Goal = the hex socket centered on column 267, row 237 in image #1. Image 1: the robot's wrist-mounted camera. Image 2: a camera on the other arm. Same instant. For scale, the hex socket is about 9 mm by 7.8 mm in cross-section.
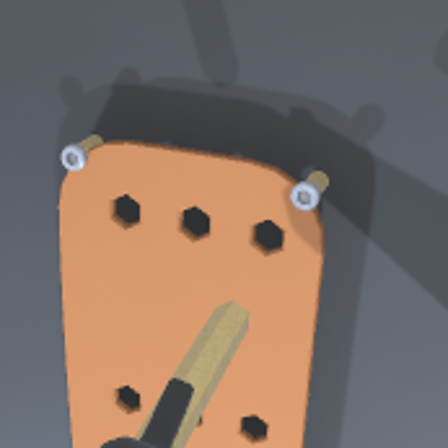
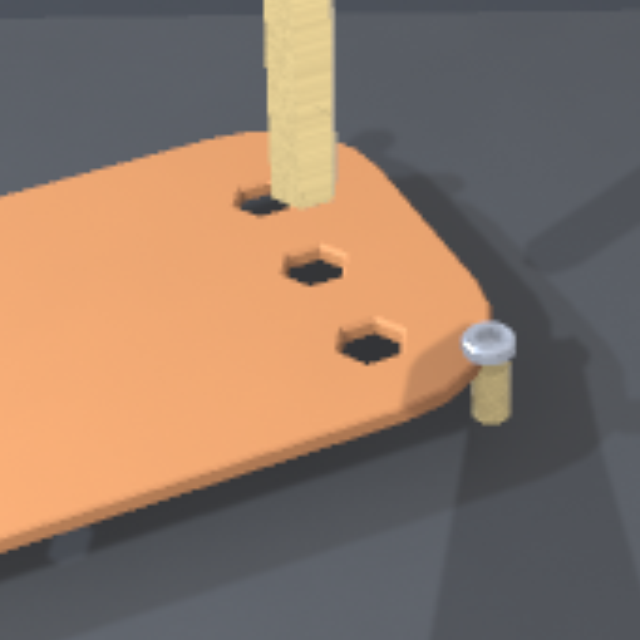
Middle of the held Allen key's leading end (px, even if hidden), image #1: (233, 317)
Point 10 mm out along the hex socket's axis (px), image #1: (253, 252)
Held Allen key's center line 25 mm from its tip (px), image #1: (199, 373)
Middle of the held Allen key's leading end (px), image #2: (304, 191)
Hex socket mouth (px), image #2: (371, 339)
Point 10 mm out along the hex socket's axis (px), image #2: (366, 277)
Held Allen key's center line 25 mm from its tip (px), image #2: (299, 16)
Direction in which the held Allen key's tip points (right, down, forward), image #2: [0.05, 0.82, 0.56]
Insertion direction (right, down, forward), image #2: [0.10, 0.86, 0.51]
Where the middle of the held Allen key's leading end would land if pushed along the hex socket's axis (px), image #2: (319, 364)
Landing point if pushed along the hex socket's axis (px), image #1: (271, 268)

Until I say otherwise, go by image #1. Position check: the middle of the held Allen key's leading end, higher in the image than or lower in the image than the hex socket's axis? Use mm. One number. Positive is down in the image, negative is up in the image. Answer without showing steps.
8.2

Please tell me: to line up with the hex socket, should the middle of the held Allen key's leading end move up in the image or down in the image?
Up

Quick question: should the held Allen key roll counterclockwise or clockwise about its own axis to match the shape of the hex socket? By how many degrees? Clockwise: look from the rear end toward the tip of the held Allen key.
Clockwise, 1°

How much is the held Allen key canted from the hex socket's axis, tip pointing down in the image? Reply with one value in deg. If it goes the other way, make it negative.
1

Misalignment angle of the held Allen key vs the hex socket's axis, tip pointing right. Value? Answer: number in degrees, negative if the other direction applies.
-5

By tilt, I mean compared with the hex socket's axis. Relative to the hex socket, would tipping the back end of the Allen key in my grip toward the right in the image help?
No

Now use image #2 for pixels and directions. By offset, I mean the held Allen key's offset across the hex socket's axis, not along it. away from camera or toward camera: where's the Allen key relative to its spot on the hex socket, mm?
toward camera, 4.4 mm

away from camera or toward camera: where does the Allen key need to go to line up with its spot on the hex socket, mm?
away from camera, 4.4 mm
